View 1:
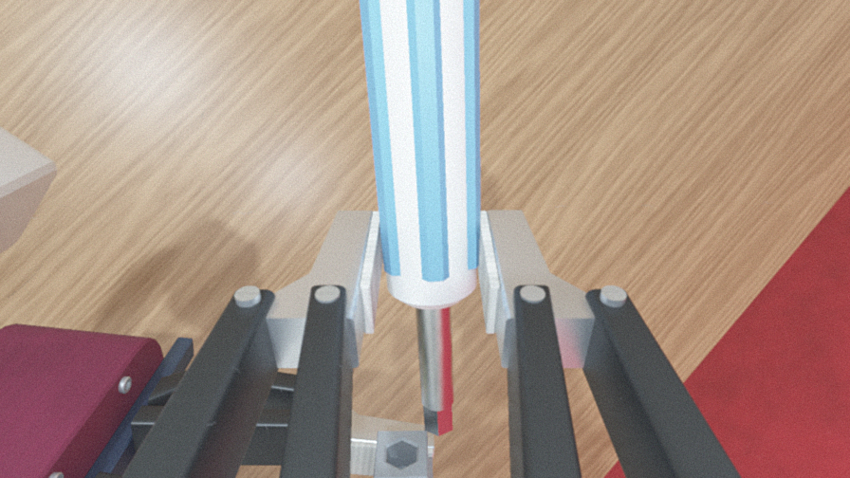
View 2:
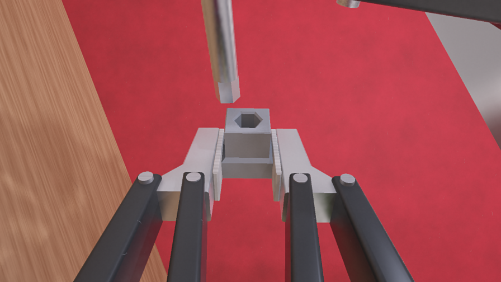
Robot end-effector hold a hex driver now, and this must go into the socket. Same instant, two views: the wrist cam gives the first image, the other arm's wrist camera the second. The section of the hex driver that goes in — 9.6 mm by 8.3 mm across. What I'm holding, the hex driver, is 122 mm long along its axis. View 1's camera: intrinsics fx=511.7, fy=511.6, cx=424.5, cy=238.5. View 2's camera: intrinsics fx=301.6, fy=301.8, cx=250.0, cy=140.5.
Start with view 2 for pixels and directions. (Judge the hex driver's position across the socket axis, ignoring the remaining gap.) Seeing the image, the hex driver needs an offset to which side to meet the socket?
The right
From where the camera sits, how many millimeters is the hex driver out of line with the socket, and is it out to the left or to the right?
7 mm, to the left
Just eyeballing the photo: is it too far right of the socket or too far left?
It's too far left.
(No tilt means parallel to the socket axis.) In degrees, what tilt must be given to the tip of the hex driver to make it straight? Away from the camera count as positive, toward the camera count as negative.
-2°
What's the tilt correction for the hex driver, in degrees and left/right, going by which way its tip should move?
4° left
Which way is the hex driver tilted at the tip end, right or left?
Right
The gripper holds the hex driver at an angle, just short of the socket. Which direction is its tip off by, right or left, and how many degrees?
Right, 4 degrees
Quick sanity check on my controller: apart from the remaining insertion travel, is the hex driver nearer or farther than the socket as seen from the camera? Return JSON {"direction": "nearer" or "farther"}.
{"direction": "farther"}
